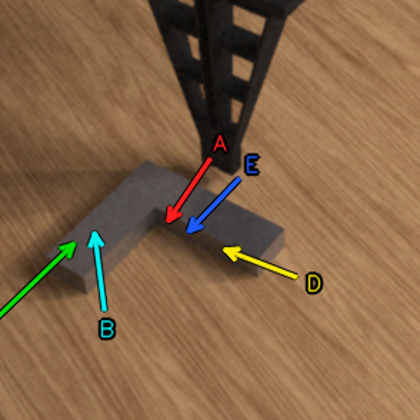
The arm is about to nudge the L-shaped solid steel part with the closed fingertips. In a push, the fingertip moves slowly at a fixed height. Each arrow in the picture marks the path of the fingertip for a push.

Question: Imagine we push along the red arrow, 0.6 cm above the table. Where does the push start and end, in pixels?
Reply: From [209, 159] to [168, 220]

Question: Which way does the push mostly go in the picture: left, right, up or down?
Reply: down

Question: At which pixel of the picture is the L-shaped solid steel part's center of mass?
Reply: [163, 225]

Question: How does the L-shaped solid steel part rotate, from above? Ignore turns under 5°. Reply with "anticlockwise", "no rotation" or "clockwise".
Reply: no rotation
